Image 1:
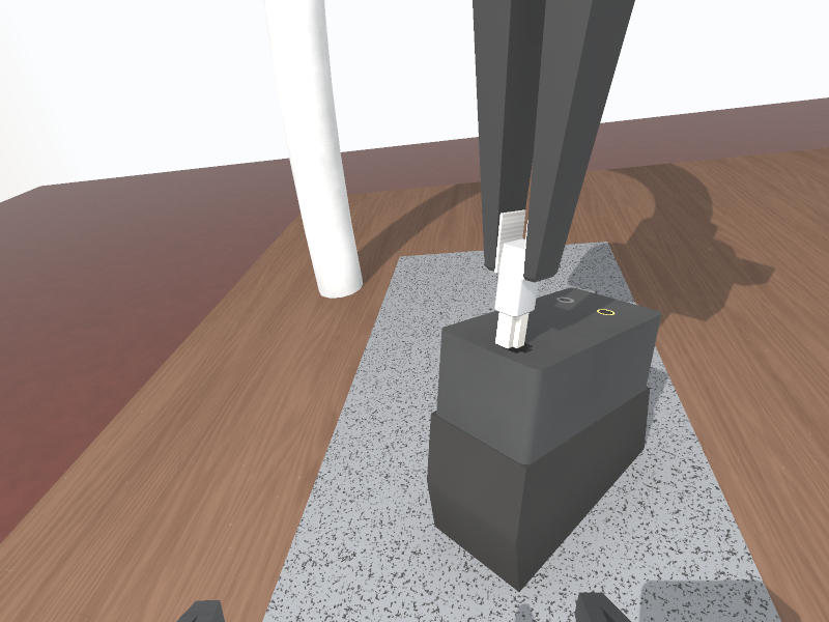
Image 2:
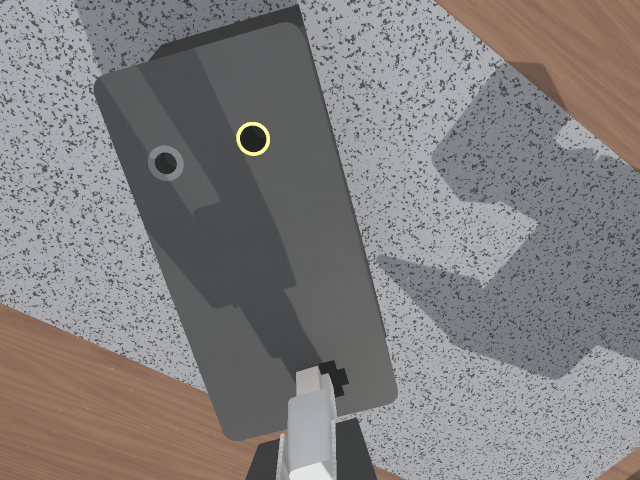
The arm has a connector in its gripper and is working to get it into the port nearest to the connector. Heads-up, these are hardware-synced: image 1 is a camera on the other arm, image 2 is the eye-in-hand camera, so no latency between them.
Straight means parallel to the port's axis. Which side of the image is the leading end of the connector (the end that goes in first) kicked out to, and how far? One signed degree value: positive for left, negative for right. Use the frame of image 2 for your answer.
3°
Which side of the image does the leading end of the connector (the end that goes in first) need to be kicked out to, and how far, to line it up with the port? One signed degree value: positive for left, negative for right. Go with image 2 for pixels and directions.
-3°
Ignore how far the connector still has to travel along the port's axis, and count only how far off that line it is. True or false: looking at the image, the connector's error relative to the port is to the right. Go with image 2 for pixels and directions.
False
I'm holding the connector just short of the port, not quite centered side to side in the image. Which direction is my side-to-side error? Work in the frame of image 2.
Leftward.
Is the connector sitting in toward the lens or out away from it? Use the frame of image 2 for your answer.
out
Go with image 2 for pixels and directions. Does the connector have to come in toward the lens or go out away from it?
in
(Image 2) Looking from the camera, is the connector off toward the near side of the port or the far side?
Far side
